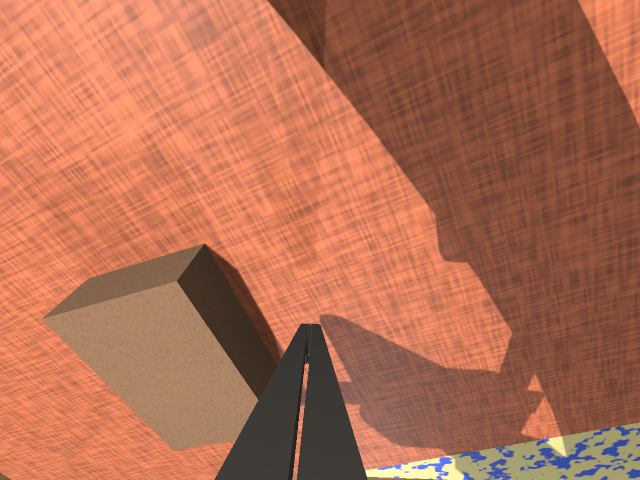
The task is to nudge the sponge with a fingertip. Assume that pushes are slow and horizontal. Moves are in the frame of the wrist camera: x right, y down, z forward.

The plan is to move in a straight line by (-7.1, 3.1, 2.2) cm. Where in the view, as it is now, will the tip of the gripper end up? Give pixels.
(181, 373)

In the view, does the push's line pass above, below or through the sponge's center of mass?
Below it

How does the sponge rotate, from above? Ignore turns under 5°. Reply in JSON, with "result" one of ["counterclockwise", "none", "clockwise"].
{"result": "clockwise"}

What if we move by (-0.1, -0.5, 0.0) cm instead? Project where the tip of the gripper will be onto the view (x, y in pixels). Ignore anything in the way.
(309, 316)

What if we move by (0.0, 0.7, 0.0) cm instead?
(310, 342)

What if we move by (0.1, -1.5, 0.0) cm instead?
(313, 296)
